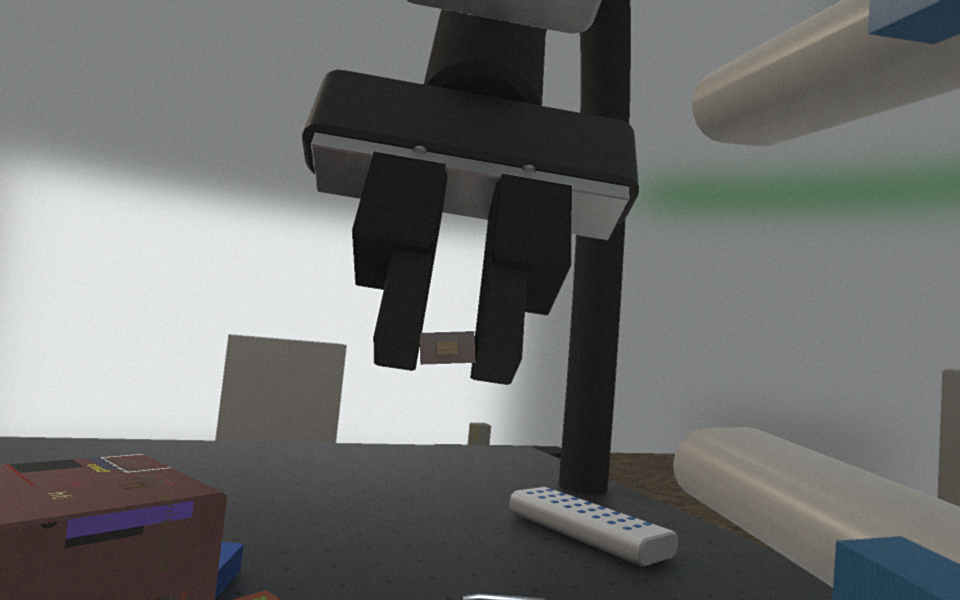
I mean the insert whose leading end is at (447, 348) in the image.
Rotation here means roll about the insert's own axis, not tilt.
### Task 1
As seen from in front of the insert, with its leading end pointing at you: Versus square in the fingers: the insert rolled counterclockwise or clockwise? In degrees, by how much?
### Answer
Counterclockwise, 10°
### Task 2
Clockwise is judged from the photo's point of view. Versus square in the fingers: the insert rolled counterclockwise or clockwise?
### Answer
Counterclockwise
